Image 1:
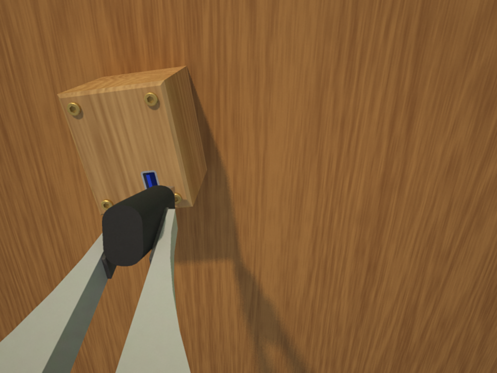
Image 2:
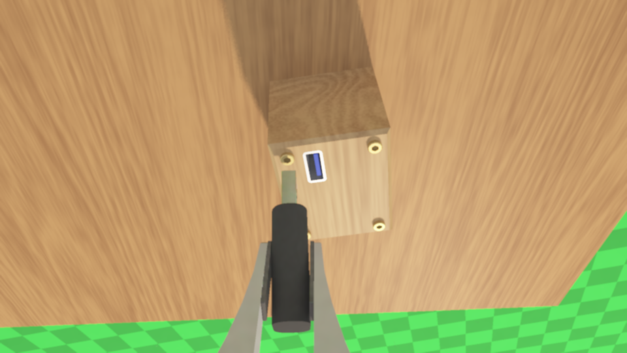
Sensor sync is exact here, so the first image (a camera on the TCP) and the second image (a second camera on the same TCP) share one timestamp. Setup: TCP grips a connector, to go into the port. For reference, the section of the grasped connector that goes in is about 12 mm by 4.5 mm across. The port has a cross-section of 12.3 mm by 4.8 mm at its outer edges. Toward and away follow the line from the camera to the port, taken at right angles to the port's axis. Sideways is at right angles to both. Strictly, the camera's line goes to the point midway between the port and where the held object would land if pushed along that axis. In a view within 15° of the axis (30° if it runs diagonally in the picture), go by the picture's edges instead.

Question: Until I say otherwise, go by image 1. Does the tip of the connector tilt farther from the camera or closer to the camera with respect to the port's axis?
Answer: farther

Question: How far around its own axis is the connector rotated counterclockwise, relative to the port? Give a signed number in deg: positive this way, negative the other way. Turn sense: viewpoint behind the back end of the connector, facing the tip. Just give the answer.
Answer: -7

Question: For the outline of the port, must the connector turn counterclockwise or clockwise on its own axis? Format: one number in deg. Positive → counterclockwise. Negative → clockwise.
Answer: 7

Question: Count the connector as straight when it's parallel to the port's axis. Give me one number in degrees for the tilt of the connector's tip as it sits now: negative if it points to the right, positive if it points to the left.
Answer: -9°

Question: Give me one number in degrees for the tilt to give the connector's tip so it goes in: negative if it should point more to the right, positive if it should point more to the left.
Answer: +9°
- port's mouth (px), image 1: (152, 186)
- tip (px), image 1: (169, 201)
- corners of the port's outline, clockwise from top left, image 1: (142, 173), (154, 171), (161, 199), (150, 200)
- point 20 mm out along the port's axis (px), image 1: (135, 212)
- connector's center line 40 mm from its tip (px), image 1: (130, 230)
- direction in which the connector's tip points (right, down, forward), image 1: [0.04, -0.15, 0.99]
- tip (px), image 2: (289, 179)
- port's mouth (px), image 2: (314, 167)
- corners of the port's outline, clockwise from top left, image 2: (305, 154), (319, 152), (324, 179), (310, 181)
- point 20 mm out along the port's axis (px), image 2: (318, 211)
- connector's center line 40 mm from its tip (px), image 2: (291, 307)
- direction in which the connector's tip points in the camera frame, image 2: [-0.04, -0.87, 0.49]
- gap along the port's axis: 8 mm
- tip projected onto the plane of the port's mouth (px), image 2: (289, 162)
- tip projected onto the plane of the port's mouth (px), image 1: (174, 192)

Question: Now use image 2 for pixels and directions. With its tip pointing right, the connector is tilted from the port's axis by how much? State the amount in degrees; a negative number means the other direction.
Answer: 1

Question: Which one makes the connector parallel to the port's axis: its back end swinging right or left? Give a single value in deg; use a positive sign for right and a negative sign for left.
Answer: 1
